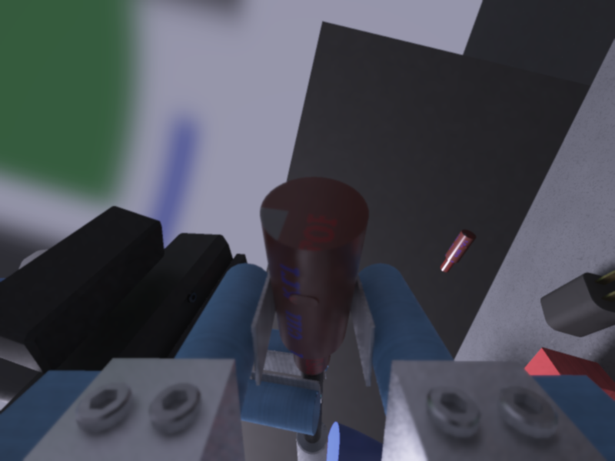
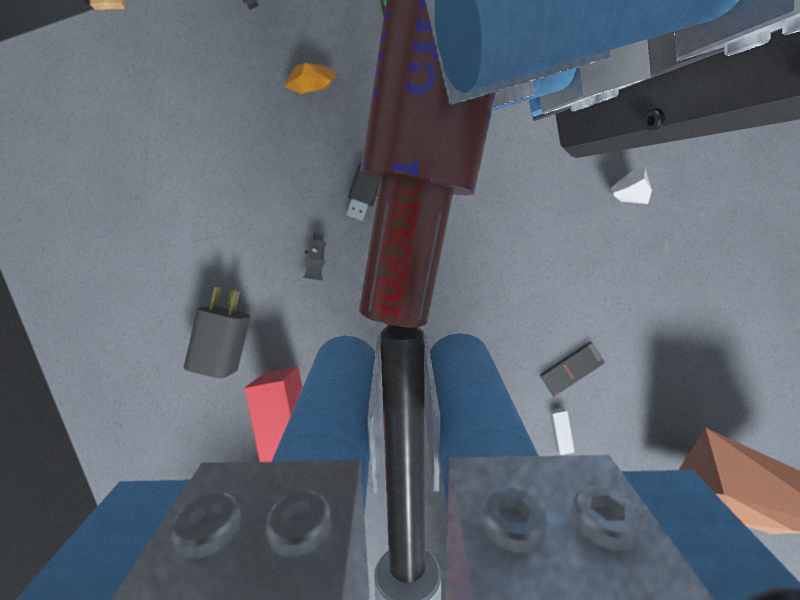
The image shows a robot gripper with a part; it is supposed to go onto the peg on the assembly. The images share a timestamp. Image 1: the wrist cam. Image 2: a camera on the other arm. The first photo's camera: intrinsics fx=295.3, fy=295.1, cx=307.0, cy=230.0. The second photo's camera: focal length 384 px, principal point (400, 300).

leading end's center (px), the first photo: (312, 356)
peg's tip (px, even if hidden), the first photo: (312, 362)
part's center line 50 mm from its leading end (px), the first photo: (313, 278)
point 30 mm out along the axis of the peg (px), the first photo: (311, 307)
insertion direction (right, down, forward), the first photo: [0.01, 0.83, 0.56]
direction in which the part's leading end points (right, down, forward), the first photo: [0.01, 0.69, 0.72]
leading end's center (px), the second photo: (393, 316)
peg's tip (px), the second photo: (401, 323)
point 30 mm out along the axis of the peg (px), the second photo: (398, 159)
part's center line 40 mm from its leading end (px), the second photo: (433, 94)
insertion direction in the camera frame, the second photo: [0.02, 0.97, 0.25]
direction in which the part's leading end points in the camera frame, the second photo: [-0.18, 0.96, 0.19]
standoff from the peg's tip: 1 mm
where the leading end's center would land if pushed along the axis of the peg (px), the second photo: (393, 324)
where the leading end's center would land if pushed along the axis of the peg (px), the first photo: (312, 358)

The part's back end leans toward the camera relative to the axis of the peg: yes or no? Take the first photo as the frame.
yes

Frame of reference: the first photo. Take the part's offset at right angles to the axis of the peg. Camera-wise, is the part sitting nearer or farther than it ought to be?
farther

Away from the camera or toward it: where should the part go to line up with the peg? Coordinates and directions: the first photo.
Toward it

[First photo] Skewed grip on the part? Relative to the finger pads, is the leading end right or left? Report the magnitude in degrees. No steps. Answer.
0 deg

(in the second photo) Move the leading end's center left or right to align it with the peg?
right

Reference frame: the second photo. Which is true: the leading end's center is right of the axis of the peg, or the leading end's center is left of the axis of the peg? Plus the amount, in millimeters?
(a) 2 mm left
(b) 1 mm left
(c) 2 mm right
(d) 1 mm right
a
